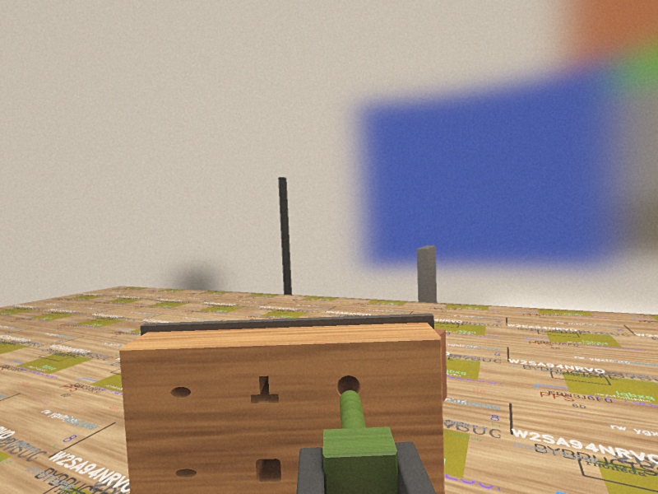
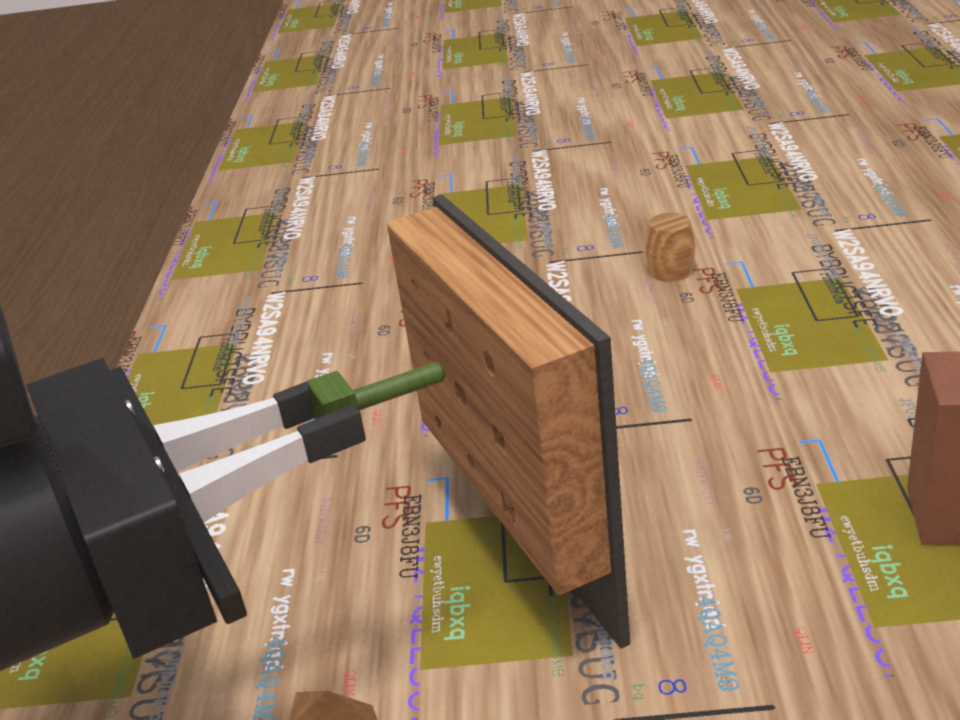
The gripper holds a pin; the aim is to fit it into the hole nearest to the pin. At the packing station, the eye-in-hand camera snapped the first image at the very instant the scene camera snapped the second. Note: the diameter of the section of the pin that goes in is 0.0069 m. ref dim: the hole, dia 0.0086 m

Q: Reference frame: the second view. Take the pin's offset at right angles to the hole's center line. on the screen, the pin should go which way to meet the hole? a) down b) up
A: a
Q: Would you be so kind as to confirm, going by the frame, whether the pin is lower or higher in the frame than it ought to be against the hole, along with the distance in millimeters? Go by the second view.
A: Higher, 2.8 mm
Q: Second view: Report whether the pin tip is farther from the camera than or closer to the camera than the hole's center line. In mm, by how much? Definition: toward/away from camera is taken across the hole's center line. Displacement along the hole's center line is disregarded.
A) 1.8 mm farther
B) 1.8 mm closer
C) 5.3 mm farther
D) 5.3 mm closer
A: B
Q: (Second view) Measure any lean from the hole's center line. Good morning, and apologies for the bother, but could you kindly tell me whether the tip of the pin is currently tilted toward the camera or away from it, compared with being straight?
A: Away
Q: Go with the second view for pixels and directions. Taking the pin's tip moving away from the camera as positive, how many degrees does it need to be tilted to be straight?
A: -2°
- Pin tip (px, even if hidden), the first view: (349, 399)
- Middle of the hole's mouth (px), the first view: (348, 387)
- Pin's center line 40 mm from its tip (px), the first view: (360, 482)
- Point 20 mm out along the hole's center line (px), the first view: (351, 415)
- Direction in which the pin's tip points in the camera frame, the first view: [0.00, -0.03, 1.00]
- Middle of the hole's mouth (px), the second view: (488, 363)
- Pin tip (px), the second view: (441, 370)
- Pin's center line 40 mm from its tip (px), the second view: (326, 410)
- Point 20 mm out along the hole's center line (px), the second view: (433, 383)
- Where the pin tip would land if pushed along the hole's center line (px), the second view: (487, 354)
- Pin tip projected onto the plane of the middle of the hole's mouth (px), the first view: (348, 378)
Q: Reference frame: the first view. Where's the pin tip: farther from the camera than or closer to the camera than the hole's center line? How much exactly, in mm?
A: Closer, 3.4 mm
